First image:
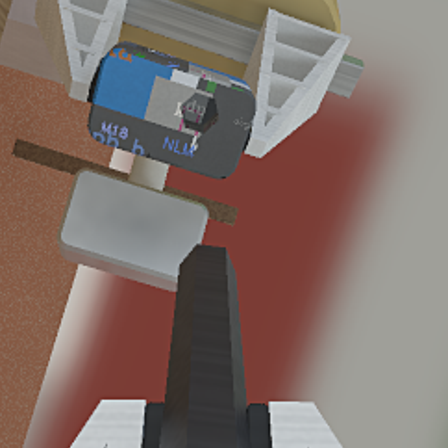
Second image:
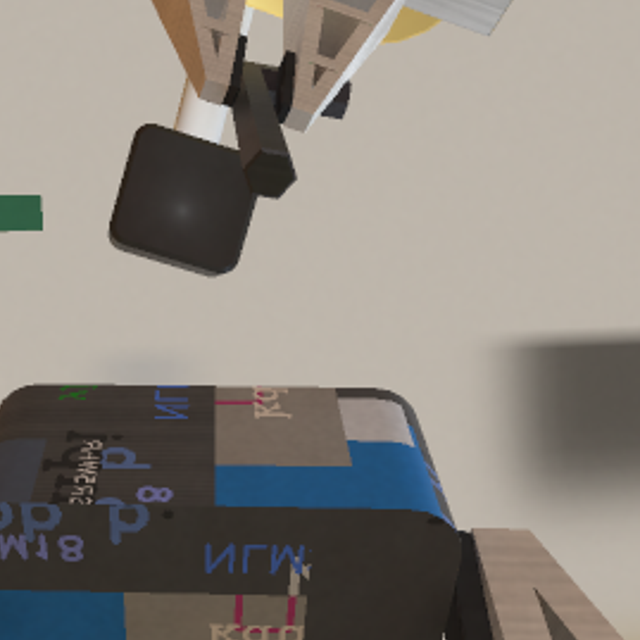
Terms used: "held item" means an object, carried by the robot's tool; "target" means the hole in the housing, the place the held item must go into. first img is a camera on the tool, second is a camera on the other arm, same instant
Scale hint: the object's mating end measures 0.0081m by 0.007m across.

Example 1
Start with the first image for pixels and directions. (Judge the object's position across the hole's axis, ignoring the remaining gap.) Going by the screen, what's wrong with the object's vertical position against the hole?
It's low
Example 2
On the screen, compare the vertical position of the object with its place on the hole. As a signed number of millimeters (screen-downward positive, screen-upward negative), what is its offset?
+9.6 mm
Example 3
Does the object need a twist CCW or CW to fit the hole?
It needs a 9.8° twist CW.
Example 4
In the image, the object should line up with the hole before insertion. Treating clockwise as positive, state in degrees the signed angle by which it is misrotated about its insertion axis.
-9.8°
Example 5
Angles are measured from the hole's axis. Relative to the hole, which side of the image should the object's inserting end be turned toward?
Left
